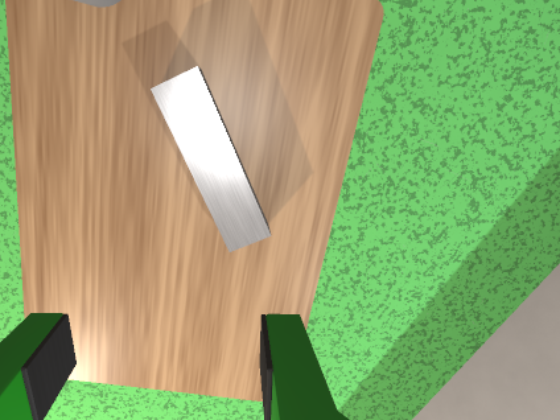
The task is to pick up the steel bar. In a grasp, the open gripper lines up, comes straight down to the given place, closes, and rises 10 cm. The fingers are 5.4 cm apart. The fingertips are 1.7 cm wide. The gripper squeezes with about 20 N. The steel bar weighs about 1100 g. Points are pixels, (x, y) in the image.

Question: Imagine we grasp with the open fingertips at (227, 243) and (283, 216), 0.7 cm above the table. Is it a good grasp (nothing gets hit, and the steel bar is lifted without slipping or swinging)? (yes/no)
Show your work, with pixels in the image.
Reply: Way in: clear.
The fingers overlap it by 2.1 cm from their tips.
Width at the pads: 3.6 cm
Once gripped, the pads press on it head-on.
Weight: about 1100 g
Center of mass: (215, 163), 6.6 cm horizontally from the middle of where it's gripped
That's more twist than the pads can resist.
Answer: no
